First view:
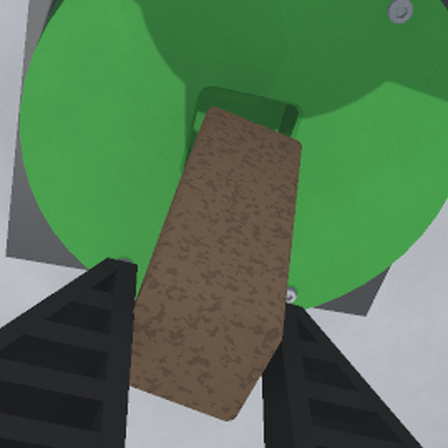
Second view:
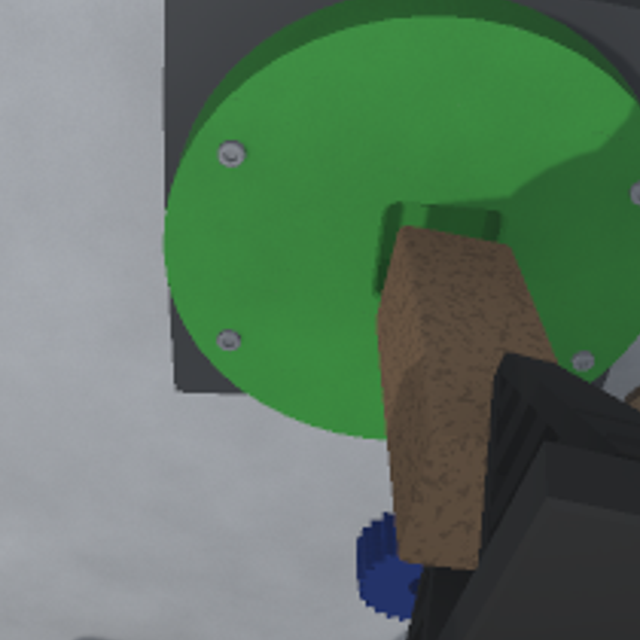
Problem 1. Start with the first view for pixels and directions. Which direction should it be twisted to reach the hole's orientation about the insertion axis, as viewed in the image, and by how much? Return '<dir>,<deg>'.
counterclockwise,6.5

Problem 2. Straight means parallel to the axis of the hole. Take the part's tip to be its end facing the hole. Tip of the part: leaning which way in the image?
Right

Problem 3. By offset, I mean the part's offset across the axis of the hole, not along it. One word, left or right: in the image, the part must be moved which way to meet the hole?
right

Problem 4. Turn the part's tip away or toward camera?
toward
